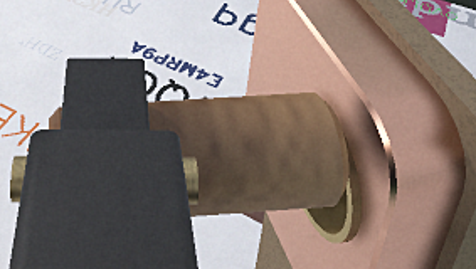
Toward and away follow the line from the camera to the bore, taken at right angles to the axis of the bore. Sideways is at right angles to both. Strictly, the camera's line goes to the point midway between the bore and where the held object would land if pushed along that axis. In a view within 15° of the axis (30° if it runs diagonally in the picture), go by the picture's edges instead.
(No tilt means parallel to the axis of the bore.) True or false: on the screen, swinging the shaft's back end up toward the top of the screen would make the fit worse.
True

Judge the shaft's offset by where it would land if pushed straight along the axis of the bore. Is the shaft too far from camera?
No

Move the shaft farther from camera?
Yes

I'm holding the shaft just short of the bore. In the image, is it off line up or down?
up

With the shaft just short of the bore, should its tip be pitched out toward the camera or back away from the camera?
Back away from the camera

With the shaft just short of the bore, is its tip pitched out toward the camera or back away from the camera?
Out toward the camera
